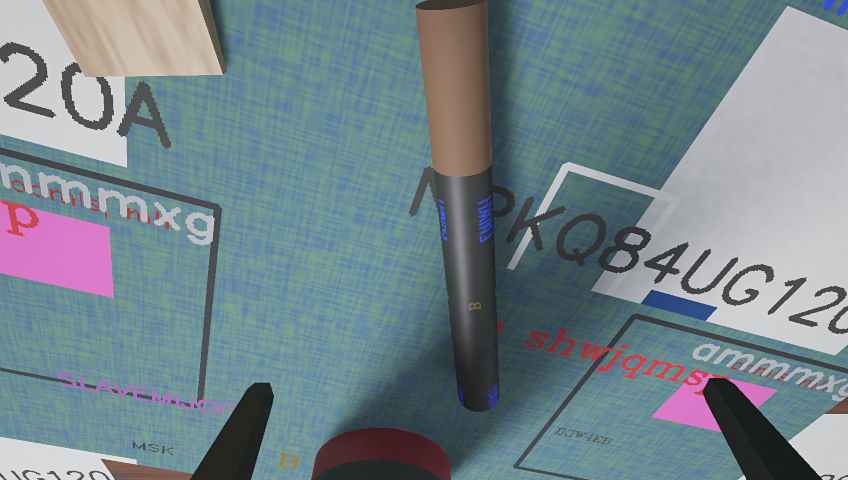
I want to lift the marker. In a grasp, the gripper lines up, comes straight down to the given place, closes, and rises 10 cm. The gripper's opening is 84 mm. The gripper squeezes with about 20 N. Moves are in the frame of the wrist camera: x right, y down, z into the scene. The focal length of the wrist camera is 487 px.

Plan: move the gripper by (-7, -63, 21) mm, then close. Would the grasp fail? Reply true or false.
true

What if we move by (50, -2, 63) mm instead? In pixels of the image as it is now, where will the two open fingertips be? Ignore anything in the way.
(485, 324) and (747, 320)

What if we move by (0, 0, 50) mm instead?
(324, 338) and (608, 334)
